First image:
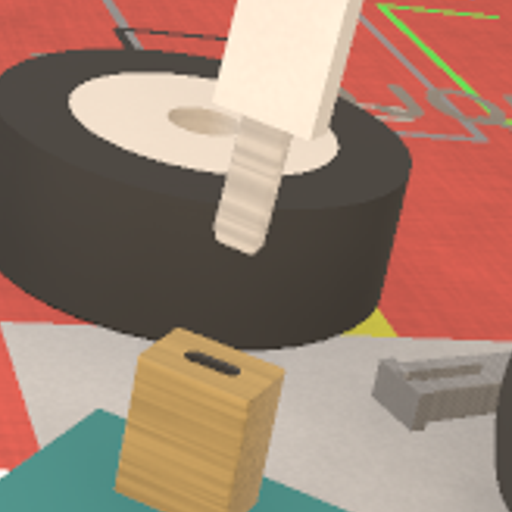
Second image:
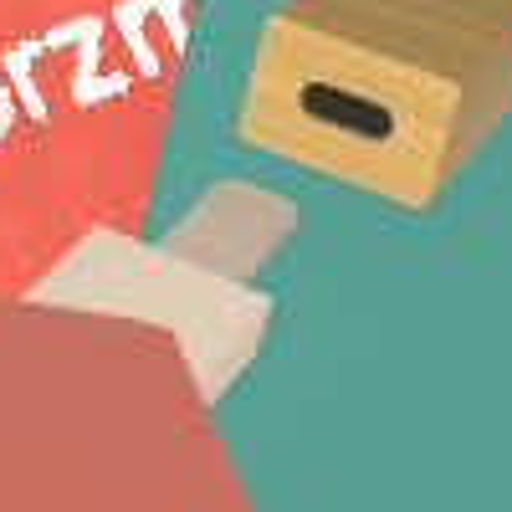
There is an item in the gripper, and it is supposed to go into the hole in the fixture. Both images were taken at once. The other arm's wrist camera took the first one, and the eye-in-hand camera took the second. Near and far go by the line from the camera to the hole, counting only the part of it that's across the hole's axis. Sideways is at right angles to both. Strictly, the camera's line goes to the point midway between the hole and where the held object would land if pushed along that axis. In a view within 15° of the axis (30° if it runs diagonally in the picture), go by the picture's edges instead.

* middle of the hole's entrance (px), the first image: (212, 363)
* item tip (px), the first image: (235, 245)
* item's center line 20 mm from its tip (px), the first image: (287, 47)
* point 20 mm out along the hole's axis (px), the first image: (249, 176)
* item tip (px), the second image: (260, 199)
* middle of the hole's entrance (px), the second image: (346, 111)
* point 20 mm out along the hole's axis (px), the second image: (208, 252)
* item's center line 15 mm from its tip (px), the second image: (161, 304)
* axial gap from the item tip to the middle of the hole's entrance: 12.8 mm
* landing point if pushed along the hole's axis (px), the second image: (346, 111)
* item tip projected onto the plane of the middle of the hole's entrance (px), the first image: (212, 363)
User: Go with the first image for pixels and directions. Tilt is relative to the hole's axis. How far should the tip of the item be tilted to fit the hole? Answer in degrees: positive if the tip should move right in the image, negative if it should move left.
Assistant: +3°
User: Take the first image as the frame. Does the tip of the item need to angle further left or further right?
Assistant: Further right
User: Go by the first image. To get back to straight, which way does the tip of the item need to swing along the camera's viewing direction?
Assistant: Away from the camera
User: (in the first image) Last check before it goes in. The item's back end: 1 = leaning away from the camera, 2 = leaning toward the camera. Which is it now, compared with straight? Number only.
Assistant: 1
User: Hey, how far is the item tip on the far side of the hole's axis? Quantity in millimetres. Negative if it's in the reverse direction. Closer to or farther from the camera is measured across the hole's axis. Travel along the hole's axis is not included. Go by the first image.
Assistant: 0.0
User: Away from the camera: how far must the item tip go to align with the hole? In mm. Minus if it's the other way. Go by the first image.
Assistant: 0.0
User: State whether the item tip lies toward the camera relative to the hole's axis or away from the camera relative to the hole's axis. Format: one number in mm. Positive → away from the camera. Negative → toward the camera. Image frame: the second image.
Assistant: 0.0
